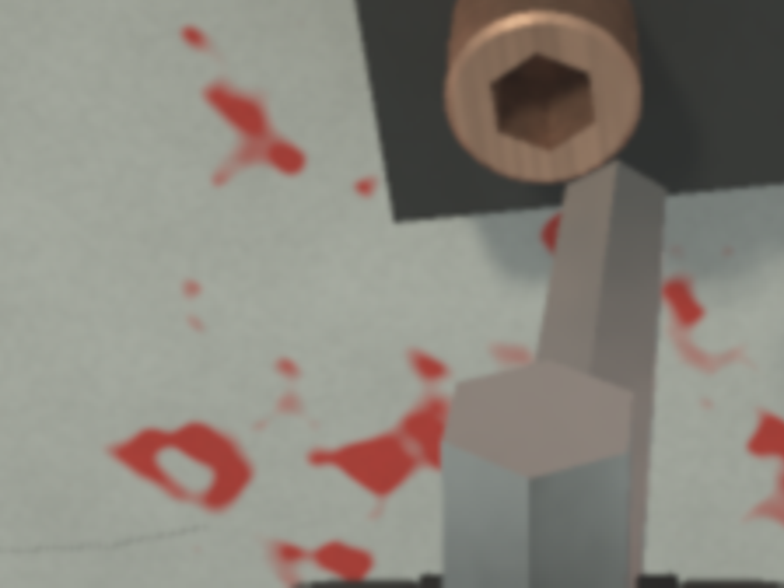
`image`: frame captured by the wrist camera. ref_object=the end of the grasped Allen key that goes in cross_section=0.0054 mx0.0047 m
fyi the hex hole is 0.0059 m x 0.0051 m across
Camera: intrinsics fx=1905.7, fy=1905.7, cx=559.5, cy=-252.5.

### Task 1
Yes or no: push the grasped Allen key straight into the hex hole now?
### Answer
No. Tilt the grasped Allen key's back end 5 deg right and 8 deg away from the camera, pivoting on its leading end. Turn it 7 deg counterclockwise, as seen from its back end. Move the grasped Allen key 3.5 mm left and 1.2 mm towards the camera. Then slide it straight in.
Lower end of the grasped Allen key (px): (616, 210)
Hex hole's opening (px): (543, 102)
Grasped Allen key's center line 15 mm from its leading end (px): (595, 383)
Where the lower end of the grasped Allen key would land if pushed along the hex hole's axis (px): (612, 121)
